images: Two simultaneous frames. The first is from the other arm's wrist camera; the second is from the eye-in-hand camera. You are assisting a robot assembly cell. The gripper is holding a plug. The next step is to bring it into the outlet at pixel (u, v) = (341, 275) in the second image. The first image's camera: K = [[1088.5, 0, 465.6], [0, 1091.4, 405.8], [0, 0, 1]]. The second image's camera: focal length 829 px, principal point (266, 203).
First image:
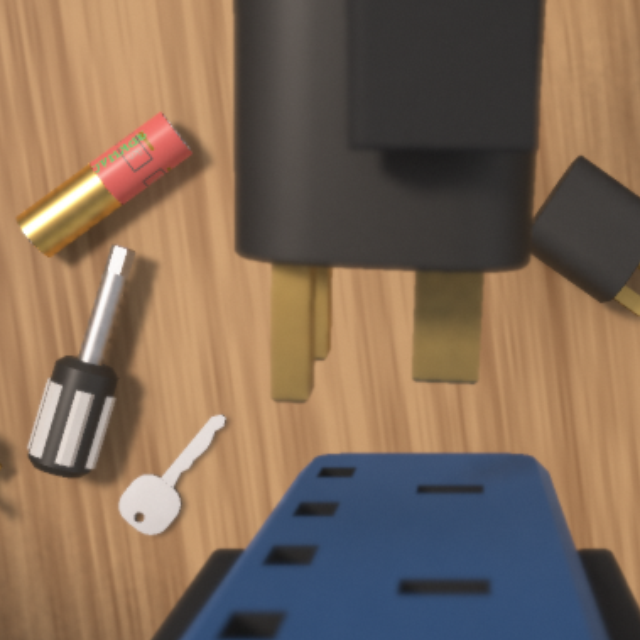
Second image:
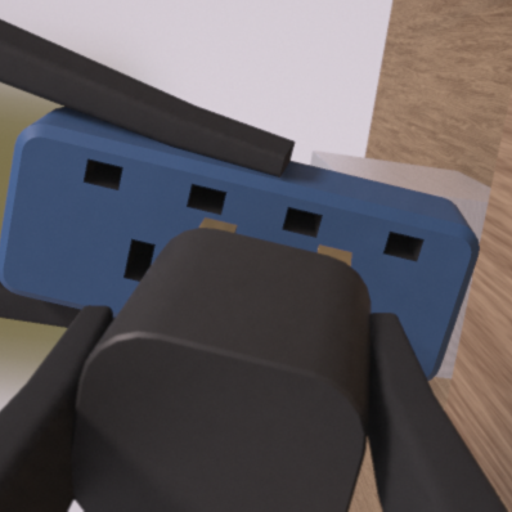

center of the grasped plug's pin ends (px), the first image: (382, 377)
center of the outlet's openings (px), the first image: (396, 489)
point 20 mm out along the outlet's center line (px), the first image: (394, 344)
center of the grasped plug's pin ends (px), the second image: (266, 288)
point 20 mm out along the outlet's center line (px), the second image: (347, 314)
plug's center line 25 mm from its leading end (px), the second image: (246, 350)
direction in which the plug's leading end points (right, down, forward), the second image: [0.13, -0.31, 0.94]
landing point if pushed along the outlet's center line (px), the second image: (268, 256)
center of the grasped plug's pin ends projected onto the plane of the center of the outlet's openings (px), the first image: (384, 518)

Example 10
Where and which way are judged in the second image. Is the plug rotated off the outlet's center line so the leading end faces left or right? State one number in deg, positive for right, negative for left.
+6

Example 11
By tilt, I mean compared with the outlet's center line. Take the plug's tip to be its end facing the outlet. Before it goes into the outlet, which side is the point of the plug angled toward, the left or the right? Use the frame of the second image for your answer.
It's angled toward the right.

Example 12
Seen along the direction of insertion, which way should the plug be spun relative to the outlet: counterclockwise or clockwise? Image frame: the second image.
It should be spun clockwise.

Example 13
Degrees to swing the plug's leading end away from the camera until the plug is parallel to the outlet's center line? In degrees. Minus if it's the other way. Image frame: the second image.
+1

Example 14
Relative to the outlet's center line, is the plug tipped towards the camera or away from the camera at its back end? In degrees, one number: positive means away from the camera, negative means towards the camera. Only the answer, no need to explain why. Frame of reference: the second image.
+1

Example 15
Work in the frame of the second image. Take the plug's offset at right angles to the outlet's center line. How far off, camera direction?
5.2 mm too close to the camera.

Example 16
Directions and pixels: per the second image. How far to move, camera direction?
5.2 mm away from the camera.

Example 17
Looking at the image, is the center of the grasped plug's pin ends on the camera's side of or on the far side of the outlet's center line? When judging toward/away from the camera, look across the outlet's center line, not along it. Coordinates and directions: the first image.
camera's side

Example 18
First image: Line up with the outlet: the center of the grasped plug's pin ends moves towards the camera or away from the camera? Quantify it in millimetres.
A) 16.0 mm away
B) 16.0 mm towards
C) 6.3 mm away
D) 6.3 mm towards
A
